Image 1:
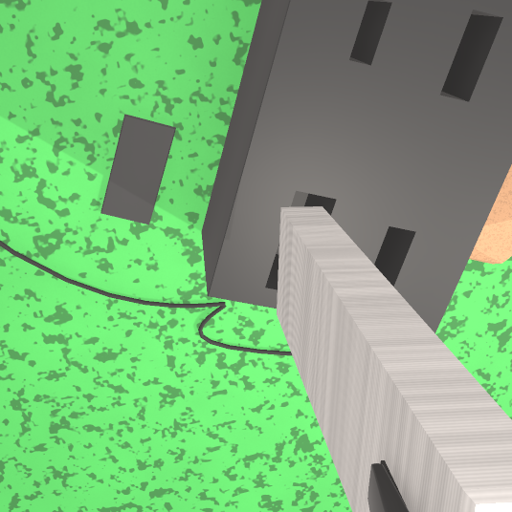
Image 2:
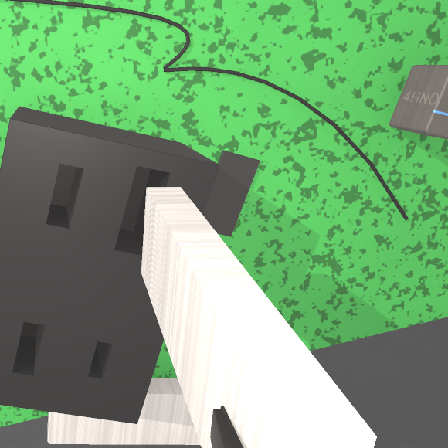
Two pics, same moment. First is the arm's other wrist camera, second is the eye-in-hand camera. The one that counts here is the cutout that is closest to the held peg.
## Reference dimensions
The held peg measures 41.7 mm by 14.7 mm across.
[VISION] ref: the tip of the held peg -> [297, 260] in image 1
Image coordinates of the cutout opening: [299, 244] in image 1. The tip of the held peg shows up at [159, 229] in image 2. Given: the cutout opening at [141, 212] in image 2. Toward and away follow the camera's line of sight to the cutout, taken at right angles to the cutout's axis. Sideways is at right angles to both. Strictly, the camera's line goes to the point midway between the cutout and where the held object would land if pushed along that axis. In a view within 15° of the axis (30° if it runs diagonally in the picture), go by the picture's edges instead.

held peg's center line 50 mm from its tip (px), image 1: [342, 338]
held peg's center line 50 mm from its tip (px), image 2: [194, 297]
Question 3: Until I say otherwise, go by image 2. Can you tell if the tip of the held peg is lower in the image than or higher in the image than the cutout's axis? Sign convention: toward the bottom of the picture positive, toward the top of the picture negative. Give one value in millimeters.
2.5
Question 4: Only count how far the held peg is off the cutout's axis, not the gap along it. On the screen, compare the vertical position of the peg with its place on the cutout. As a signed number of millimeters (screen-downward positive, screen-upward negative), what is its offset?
+2.5 mm
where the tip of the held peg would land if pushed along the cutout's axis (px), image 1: [288, 239]
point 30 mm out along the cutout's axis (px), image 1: [319, 286]
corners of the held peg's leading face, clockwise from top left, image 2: [148, 188], [176, 188], [169, 268], [143, 268]
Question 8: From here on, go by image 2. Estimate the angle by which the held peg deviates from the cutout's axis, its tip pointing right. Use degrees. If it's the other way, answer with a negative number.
1
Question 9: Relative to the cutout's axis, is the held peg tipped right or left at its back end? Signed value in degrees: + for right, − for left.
-1
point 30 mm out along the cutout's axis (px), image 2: [157, 236]
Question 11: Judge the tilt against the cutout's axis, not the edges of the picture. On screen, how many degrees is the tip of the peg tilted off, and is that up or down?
5°, up
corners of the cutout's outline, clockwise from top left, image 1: [295, 190], [336, 199], [303, 294], [265, 287]
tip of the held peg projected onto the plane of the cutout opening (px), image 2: [150, 216]
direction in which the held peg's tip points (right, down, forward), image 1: [-0.06, -0.25, 0.97]
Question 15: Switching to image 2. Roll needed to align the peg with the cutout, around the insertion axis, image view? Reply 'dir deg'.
cw 13
